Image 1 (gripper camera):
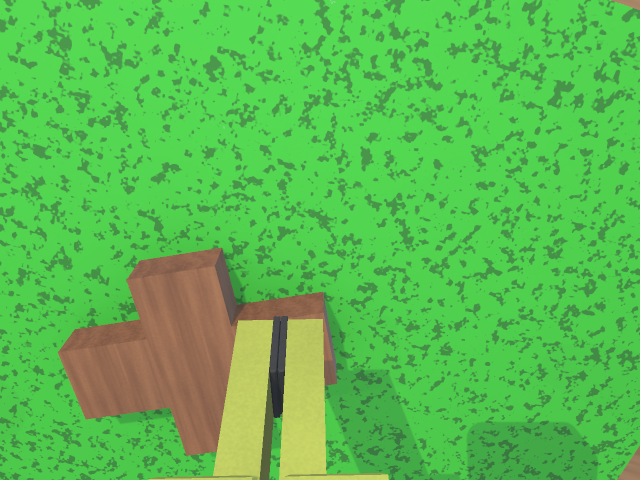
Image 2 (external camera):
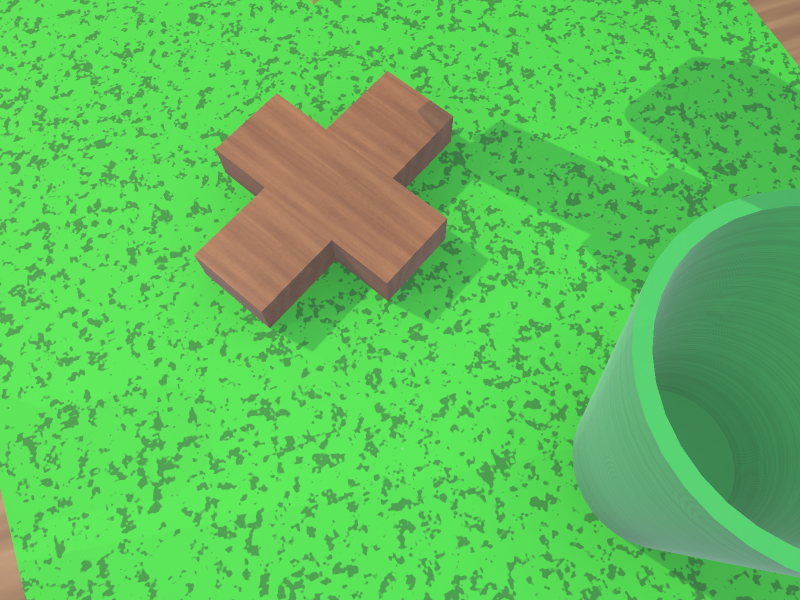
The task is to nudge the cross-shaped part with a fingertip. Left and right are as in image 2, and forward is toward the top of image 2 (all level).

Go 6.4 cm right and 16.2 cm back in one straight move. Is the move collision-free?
No.
